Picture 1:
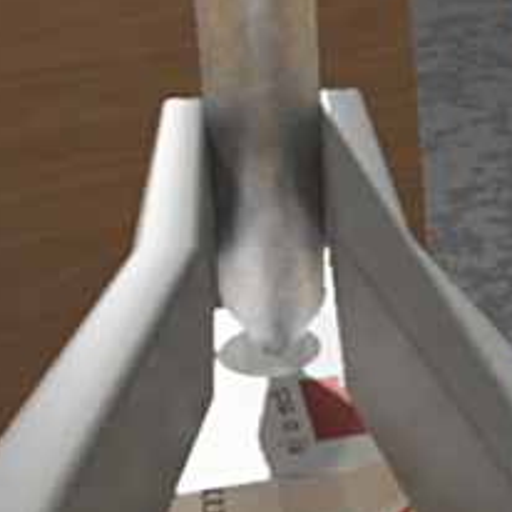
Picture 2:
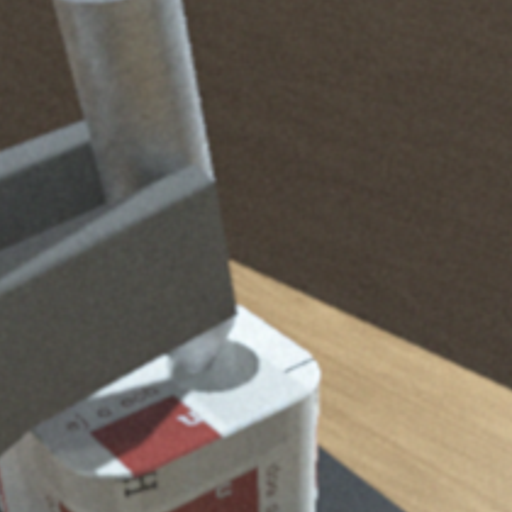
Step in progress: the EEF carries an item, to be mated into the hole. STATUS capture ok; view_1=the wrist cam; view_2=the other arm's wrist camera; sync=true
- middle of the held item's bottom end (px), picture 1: [277, 345]
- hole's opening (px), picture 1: [269, 349]
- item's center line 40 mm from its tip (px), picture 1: [258, 55]
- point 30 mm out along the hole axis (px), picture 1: [243, 126]
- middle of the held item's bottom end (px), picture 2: [198, 363]
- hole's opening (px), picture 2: [212, 364]
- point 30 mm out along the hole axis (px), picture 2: [203, 164]
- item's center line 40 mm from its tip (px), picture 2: [139, 99]
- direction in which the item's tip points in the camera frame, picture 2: [0.12, 0.70, 0.70]
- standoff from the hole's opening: 2.0 mm
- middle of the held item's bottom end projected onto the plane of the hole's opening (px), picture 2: [199, 374]
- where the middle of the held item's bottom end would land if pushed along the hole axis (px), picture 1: [279, 360]
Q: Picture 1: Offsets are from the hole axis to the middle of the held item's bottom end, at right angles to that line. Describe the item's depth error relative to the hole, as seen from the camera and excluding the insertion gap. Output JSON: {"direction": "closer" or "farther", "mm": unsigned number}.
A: {"direction": "closer", "mm": 2.8}
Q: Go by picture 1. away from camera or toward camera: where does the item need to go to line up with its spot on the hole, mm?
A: away from camera, 2.8 mm
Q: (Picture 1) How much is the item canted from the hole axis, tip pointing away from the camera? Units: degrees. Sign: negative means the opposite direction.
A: 10
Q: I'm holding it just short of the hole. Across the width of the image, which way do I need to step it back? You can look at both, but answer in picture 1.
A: To the left.
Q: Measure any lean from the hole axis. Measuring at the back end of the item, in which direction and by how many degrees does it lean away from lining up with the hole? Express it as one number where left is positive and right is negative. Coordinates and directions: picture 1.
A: -2°
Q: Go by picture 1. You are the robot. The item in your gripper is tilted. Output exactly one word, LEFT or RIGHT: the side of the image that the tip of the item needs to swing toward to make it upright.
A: RIGHT
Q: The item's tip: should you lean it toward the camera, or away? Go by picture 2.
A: toward
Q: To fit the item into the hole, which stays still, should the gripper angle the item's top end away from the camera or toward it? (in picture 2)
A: Angle the top end 7 degrees away from the camera.
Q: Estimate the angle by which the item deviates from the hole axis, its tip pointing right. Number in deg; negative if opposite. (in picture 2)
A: 7
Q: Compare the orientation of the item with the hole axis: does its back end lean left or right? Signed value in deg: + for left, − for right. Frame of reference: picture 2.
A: 7
